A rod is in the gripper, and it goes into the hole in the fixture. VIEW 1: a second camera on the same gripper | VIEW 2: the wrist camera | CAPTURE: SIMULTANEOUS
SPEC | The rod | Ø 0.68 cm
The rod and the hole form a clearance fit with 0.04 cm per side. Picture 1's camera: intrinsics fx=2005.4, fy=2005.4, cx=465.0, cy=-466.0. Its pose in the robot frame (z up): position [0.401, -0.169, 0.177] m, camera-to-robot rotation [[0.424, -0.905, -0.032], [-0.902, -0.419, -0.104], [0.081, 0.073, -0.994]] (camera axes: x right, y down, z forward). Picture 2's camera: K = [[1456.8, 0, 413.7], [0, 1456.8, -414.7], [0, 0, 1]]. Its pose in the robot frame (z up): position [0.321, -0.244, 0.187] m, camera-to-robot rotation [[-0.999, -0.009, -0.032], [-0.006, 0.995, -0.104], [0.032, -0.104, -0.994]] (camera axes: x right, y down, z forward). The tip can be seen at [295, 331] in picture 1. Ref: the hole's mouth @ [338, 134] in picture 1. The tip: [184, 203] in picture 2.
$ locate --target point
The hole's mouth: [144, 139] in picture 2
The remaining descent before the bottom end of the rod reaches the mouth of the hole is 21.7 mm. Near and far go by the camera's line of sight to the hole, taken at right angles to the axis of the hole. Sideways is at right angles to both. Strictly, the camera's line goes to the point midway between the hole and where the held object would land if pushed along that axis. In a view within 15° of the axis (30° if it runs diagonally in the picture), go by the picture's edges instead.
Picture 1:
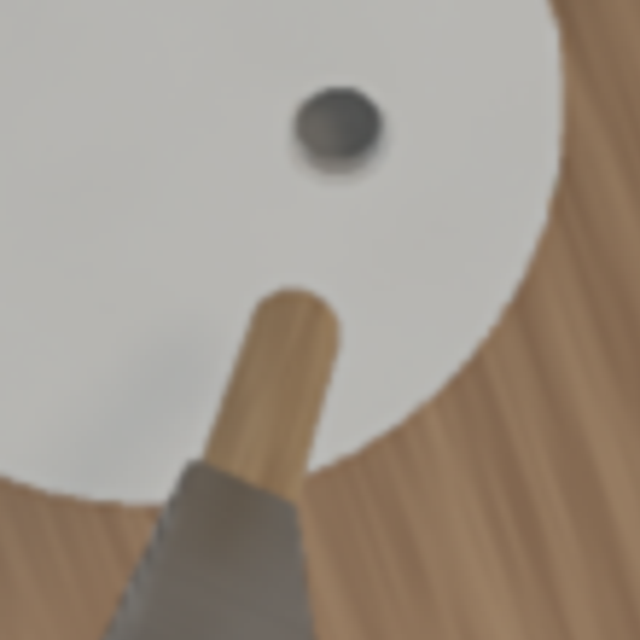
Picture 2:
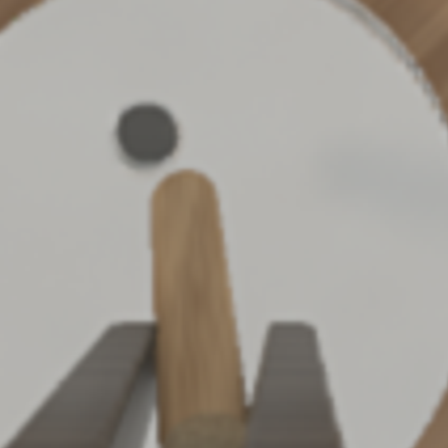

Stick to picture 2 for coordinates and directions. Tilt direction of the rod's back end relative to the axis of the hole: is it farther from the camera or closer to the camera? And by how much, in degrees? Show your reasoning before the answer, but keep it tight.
Tip at [184, 203]
30 mm back along its center line: [198, 364]
If it were straight, that would be at [137, 323]
The difference has a component of 13.9 px farther from the camera
At about 13.19 px/mm, that's 13.9 / 13.19 = 1.1 mm
Its back end leans asin(1.1 / 30) = 2° that way, so its tip points closer to the camera
Answer: farther, 2°

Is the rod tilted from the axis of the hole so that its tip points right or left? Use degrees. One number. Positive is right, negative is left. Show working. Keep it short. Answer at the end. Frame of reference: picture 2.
Tip at [184, 203]
30 mm back along its center line: [198, 364]
If it were straight, that would be at [137, 323]
The difference has a component of 73.0 px right
At about 12.54 px/mm, that's 73.0 / 12.54 = 5.8 mm
Its back end leans asin(5.8 / 30) = 11° that way, so its tip points left
Answer: -11

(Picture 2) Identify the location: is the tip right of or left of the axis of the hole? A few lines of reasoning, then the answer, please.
Tip at [184, 203], hole at [144, 139]
Gap along the axis ≈ 21.7 mm
Pushed straight in, it lands at [207, 143]
Its miss has a component of 59.2 px right
Scale that way ≈ 8.7 px/mm
Offset = 59.2 / 8.7 = 6.8 mm
Answer: right
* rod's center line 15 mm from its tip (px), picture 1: [255, 459]
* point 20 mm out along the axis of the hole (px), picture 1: [343, 234]
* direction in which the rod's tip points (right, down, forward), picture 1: [0.09, -0.17, 0.98]
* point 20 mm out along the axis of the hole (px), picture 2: [114, 193]
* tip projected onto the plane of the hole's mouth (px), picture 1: [296, 209]

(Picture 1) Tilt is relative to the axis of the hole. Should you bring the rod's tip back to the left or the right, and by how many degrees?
The left, 10°

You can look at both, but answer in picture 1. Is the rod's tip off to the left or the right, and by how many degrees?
The right, 10°
